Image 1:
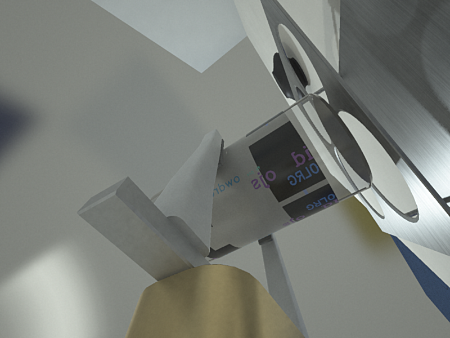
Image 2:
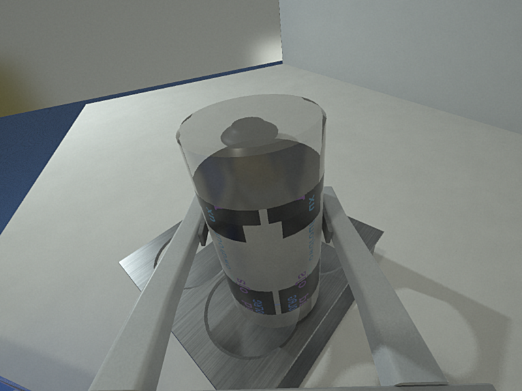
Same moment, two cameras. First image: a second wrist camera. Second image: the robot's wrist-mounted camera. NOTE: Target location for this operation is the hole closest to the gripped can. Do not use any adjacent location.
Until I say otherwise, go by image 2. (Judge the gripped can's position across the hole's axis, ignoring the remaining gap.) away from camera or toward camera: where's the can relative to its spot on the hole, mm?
away from camera, 7 mm

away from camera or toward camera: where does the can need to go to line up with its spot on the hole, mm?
toward camera, 7 mm

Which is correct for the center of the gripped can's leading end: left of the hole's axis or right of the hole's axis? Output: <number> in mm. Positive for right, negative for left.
19

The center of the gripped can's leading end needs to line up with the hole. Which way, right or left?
Left

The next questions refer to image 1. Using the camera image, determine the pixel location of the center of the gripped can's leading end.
(339, 138)

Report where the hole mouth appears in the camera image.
(369, 163)

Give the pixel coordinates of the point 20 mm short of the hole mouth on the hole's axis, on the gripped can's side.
(334, 180)

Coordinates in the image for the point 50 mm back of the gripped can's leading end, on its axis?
(264, 180)

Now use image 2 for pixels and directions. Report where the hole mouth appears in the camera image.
(253, 303)

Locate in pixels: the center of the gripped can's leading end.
(275, 284)

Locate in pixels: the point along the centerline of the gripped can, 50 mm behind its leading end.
(268, 238)

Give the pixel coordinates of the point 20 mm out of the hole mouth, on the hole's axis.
(248, 288)

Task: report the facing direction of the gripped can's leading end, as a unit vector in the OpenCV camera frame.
[0.11, 0.78, 0.61]

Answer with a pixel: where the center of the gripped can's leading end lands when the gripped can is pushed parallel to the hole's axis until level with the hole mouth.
(276, 289)

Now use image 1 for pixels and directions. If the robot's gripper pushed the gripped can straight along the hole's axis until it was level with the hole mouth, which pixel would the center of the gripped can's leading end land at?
(349, 133)

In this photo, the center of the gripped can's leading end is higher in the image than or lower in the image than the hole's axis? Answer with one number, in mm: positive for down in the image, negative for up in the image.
-20

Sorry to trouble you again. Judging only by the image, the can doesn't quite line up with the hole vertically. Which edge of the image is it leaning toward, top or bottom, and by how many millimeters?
Top, 20 mm
